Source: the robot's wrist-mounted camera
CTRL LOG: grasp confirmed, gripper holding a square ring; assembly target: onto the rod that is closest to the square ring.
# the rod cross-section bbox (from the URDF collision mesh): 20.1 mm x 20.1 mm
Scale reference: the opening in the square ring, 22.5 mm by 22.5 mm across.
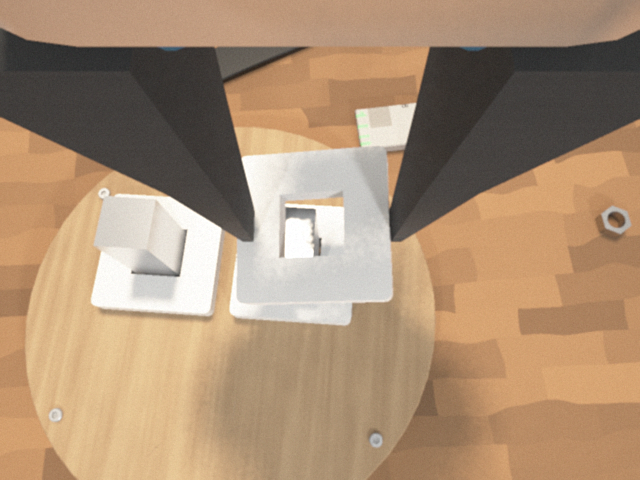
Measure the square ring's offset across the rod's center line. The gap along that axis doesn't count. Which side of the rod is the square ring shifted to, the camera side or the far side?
The camera side, 3 mm.
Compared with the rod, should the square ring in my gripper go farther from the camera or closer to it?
It should go farther from the camera.
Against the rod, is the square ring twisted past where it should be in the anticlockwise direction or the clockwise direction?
anticlockwise
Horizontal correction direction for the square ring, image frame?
left
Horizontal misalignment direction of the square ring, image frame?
right
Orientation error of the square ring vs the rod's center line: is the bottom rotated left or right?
right
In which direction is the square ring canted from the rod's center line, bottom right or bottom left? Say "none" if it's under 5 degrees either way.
right
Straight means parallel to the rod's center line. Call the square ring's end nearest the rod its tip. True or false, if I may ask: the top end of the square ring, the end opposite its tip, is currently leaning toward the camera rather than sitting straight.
True
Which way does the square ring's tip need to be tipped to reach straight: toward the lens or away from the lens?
Toward the lens, by 3.9°.
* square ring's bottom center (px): [315, 229]
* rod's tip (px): [287, 232]
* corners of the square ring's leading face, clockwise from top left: [246, 164], [387, 153], [393, 301], [243, 305]
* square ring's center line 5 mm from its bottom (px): [313, 226]
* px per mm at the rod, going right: 2.7
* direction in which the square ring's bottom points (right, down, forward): [0.18, 0.20, 0.96]
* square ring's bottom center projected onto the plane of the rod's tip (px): [316, 235]
